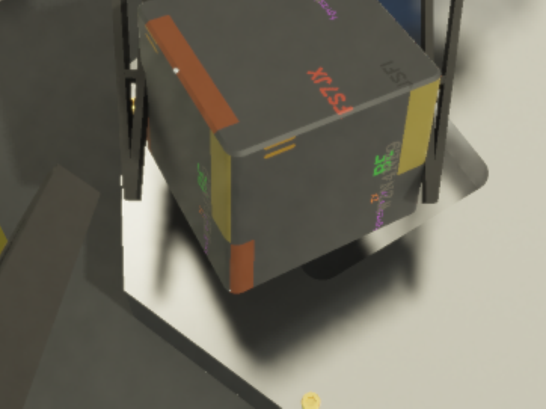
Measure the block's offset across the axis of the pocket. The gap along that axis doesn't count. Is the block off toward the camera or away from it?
toward
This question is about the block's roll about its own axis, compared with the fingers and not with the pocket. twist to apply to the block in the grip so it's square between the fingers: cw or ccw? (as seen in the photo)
cw
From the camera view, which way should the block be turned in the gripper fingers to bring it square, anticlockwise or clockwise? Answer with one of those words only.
clockwise
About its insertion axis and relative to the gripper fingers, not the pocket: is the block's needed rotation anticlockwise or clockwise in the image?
clockwise
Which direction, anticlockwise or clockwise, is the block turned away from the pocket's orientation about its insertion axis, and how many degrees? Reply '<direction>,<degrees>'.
clockwise,2
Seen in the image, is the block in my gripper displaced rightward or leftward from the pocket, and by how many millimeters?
Leftward, 18.0 mm
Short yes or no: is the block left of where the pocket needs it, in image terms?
Yes
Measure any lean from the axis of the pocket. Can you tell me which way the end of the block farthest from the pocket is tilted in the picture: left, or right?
Right
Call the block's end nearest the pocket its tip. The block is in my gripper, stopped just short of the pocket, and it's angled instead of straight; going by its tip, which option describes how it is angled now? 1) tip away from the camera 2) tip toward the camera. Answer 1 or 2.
2
